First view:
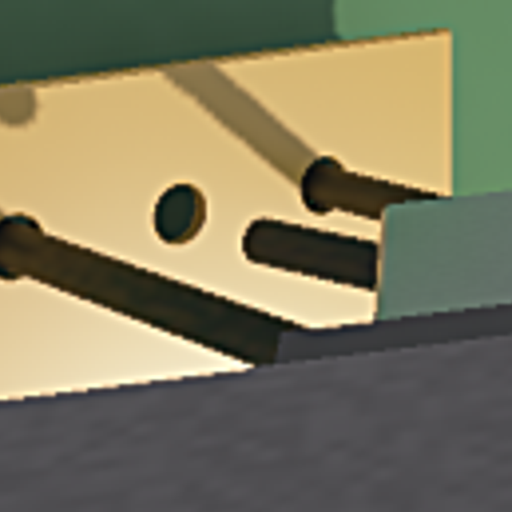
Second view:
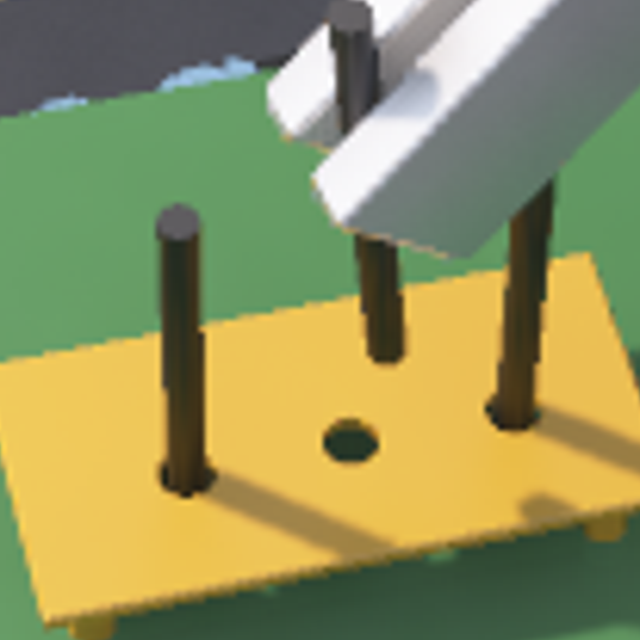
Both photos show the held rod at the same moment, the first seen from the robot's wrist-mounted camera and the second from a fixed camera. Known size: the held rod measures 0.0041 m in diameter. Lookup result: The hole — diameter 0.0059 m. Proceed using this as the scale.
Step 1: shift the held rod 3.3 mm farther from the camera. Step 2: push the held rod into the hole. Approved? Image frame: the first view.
No. Swing the held rod's back end 3.0° down in the image and 4.5° closer to the camera, pivoting on its leading end. Then make that move, and slide it straight in.
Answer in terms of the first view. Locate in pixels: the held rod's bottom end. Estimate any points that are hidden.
[260, 240]
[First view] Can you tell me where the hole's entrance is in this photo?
[180, 214]
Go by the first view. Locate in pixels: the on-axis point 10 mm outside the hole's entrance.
[242, 233]
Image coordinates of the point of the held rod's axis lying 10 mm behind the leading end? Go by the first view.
[339, 258]
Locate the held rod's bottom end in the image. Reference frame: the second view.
[387, 349]
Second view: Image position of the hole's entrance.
[351, 441]
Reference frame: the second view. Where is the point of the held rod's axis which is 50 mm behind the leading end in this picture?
[352, 37]
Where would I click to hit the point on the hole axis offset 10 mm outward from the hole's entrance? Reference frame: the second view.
[353, 385]
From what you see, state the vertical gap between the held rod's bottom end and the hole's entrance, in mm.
16.8 mm
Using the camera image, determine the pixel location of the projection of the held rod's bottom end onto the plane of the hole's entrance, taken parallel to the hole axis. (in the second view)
[383, 444]
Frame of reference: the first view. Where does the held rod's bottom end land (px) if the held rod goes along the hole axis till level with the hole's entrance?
[152, 207]
